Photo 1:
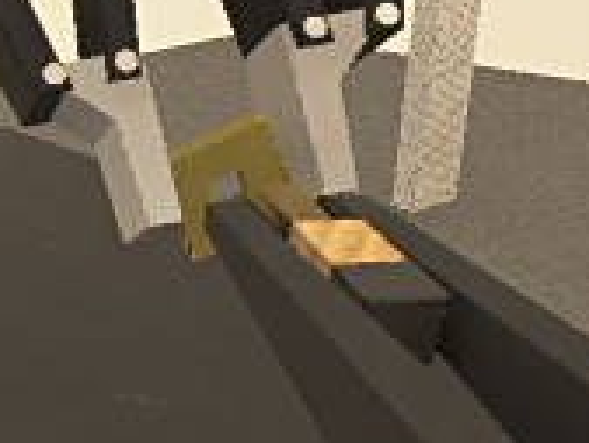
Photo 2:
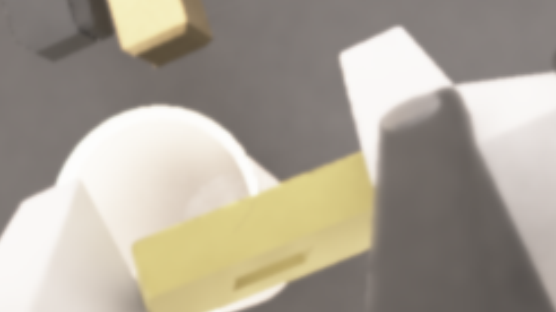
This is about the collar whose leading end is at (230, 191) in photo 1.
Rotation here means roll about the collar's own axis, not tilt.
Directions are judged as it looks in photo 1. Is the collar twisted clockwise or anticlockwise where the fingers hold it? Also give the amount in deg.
16.9° anticlockwise
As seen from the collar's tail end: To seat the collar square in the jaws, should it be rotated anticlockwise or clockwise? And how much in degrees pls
16.9° anticlockwise
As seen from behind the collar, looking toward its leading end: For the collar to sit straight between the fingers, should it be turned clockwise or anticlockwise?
anticlockwise
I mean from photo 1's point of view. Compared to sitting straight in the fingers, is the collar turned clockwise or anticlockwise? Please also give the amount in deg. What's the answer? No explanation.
16.9° anticlockwise
